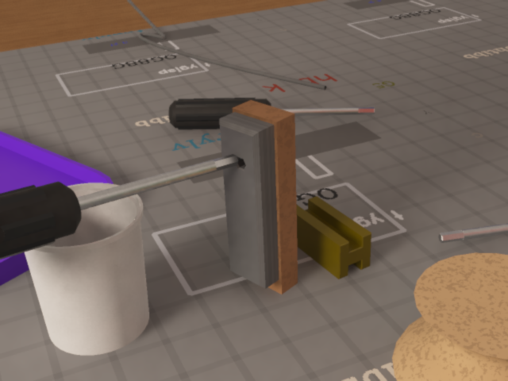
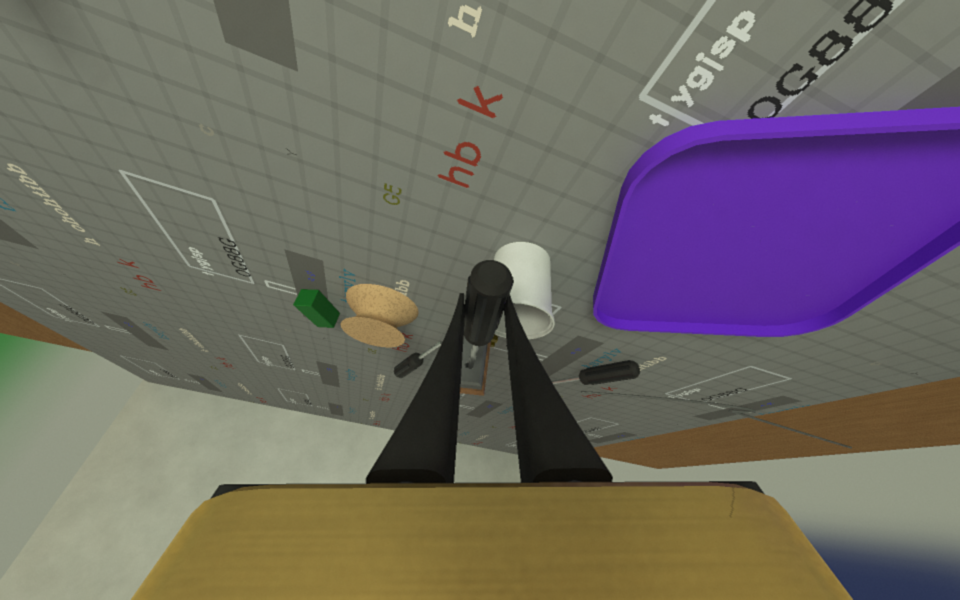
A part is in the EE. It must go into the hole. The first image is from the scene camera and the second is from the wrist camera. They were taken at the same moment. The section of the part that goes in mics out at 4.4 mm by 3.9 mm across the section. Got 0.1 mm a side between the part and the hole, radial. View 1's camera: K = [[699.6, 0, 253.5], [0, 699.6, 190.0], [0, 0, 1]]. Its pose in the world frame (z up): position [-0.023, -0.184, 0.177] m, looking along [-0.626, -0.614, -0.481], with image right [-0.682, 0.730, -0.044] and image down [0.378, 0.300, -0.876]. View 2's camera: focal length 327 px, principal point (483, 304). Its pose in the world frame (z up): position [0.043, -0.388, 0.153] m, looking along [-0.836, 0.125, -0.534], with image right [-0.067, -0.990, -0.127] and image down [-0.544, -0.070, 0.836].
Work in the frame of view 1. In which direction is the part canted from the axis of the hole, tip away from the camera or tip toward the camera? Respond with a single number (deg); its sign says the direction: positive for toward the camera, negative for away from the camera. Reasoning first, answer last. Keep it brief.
If it were straight, the part would be seen about 51° from end-on
It's seen about 58° from end-on
Its rear end leans 58 - 51 = 7° away from the camera, so its tip points toward the camera
Answer: 7
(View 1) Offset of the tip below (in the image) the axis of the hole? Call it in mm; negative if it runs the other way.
-2.3
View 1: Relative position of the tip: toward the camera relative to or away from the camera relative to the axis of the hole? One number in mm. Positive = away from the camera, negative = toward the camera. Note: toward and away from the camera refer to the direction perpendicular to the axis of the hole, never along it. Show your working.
View 1: tip at (235, 159), hole at (240, 163)
View 2: tip at (470, 366), hole at (468, 364)
Let g be the gap along the axis, d the offset away from view 1's camera, and s the offset downward in view 1
s ≈ -2.3 mm
In view 1 it looks 0.9 mm out along the axis: 0.78 g + 0.63 d = 0.9
In view 2 it looks 1.3 mm across the axis (right is positive): 0.98 d - 0.2 s = 1.3
Solving: g = 0.5 mm, d = 0.9 mm
Answer: 0.9
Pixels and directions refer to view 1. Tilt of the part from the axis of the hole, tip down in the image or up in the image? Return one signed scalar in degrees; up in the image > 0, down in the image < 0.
-9
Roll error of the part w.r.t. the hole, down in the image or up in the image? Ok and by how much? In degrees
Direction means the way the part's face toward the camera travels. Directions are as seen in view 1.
Can't tell exactly from this view: somewhere between 17° up and 15° down. A closer look or another angle would help.
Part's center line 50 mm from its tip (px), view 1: (112, 194)
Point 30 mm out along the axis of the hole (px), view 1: (179, 194)
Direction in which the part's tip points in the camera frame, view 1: [0.80, -0.26, 0.54]
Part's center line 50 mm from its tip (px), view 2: (476, 342)
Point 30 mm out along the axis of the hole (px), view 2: (463, 347)
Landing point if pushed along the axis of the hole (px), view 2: (470, 366)
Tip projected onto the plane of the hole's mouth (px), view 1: (236, 159)
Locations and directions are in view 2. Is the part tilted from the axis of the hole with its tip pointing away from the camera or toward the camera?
Away
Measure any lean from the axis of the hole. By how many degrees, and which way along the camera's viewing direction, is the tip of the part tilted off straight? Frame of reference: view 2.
8° away from the camera
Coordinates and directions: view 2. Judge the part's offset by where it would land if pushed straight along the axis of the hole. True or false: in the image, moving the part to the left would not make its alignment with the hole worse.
True
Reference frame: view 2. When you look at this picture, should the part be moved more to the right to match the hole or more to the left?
left
